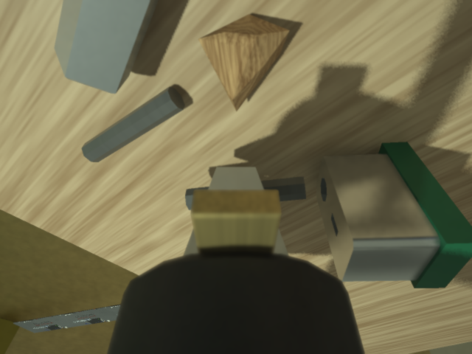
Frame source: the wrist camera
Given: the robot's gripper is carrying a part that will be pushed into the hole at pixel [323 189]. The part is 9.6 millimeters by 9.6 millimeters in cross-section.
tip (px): (304, 187)
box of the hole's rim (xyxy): [320, 177, 326, 201]
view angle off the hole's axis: 76°
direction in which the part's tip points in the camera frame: [0.98, -0.11, -0.17]
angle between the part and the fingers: 92°
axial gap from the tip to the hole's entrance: 10.8 mm
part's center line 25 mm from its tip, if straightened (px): (246, 189)
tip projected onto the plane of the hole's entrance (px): (330, 186)
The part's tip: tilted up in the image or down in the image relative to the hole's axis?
up
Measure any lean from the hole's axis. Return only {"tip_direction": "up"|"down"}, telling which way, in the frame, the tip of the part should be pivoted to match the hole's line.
{"tip_direction": "down"}
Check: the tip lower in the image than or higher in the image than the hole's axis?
higher
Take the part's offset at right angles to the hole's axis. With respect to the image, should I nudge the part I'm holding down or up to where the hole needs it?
down
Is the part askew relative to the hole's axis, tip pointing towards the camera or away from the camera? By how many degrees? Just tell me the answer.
6° towards
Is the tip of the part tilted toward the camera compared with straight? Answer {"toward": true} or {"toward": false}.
{"toward": true}
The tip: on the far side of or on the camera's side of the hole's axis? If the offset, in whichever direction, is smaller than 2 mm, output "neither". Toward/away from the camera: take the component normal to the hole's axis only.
camera's side
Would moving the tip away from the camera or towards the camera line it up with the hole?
away
